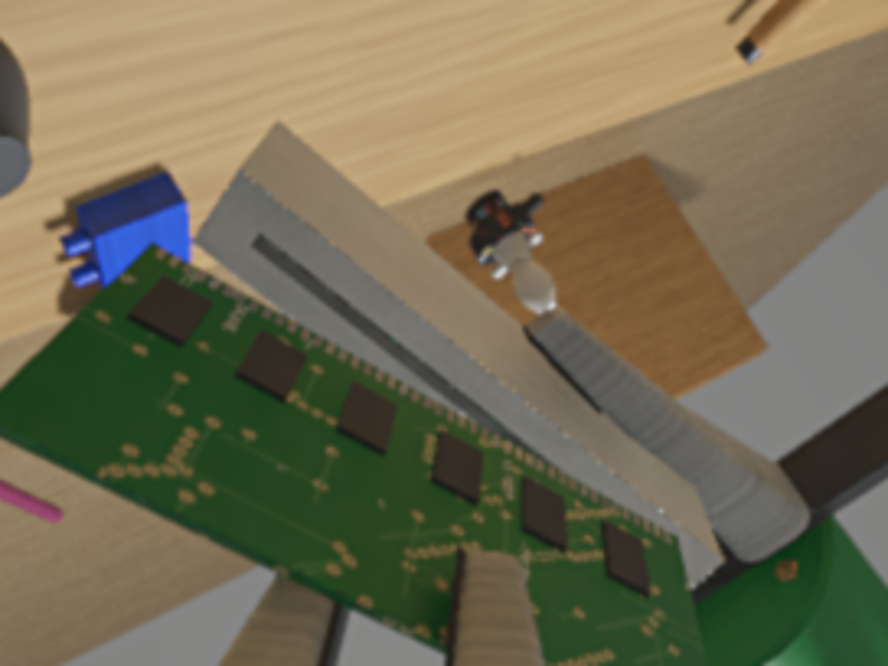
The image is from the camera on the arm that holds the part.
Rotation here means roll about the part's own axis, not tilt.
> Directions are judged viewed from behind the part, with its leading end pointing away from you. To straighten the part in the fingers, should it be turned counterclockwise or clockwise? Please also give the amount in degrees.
counterclockwise, 28 degrees
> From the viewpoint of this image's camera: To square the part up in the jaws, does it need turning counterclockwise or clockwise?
counterclockwise
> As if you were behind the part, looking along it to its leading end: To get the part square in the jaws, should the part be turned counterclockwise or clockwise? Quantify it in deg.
counterclockwise, 28 degrees
